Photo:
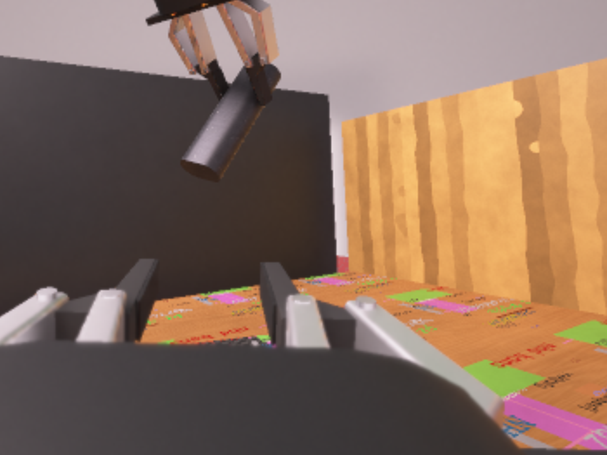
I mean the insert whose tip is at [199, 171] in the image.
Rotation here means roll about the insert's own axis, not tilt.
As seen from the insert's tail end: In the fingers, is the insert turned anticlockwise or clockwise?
Anticlockwise
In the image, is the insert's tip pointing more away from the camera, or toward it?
Toward
